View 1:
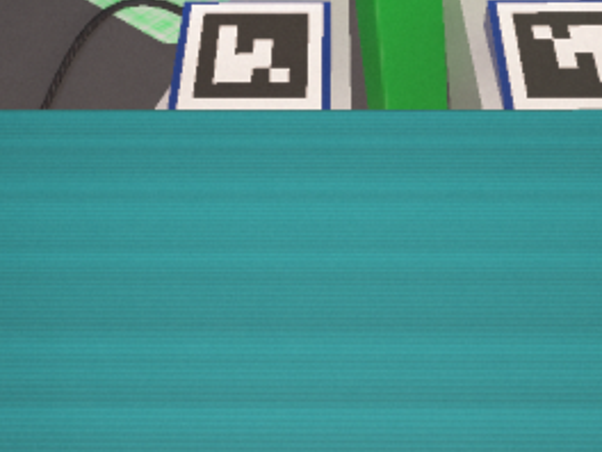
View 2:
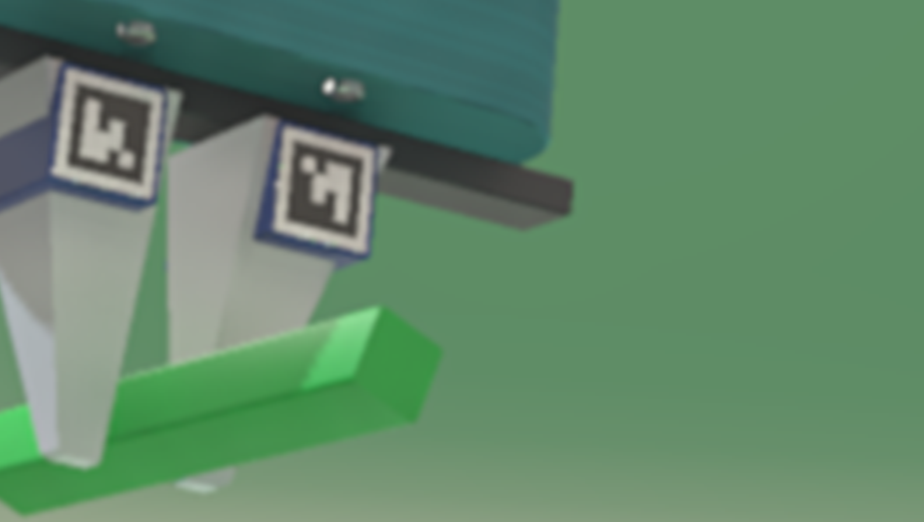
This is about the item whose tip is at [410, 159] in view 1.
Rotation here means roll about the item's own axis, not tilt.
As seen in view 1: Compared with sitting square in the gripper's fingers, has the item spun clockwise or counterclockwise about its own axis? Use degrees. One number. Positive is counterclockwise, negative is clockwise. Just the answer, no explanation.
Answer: 19
